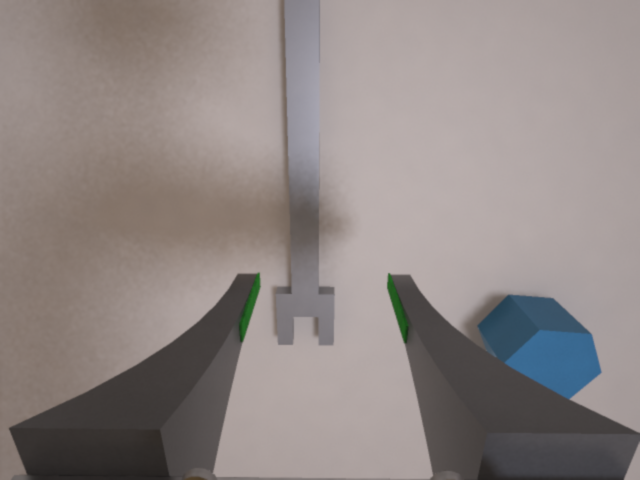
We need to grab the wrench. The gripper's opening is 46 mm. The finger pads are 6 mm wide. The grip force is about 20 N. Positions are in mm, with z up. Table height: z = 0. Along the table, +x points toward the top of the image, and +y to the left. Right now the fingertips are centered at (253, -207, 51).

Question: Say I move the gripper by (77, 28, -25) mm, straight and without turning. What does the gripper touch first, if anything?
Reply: Nothing

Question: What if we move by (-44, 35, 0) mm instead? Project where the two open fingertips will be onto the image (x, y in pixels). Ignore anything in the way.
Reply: (180, 375) and (293, 376)

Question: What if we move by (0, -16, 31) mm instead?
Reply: (299, 330) and (460, 331)

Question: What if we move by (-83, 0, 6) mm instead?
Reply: (269, 457) and (376, 458)
